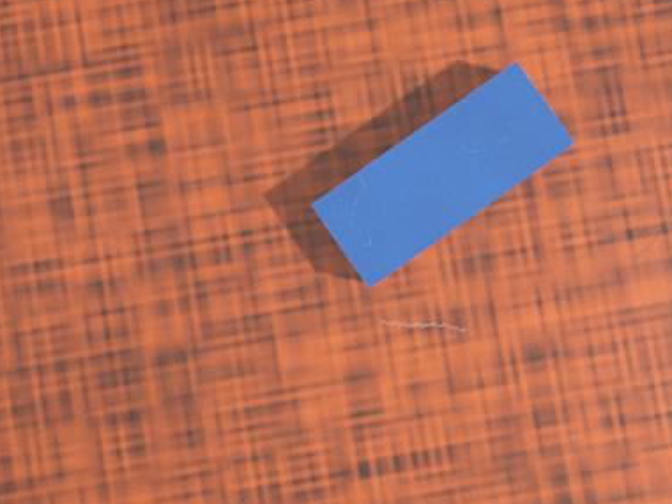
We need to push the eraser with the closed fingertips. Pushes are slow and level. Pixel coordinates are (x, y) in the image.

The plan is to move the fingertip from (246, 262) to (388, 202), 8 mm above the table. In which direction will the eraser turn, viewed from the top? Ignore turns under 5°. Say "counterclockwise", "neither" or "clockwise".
neither
